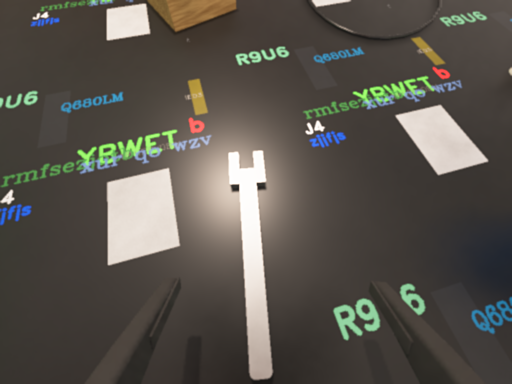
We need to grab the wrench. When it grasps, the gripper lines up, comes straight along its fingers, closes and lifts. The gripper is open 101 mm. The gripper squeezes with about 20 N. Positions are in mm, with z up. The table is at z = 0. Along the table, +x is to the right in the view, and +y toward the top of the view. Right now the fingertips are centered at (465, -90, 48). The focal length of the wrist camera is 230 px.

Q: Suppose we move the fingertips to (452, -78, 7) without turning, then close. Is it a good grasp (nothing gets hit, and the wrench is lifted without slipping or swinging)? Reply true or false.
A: true

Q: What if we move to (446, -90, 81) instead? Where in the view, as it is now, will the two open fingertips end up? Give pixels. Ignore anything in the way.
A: (112, 276) and (360, 280)

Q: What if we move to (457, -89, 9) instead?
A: (186, 285) and (333, 288)
